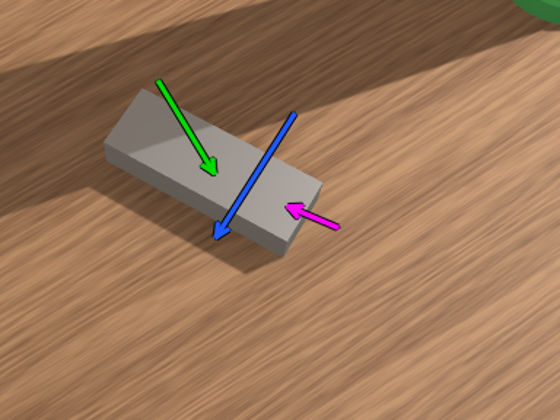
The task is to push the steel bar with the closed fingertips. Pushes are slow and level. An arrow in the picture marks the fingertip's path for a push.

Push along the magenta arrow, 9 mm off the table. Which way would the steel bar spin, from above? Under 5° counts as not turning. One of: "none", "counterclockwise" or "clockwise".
none
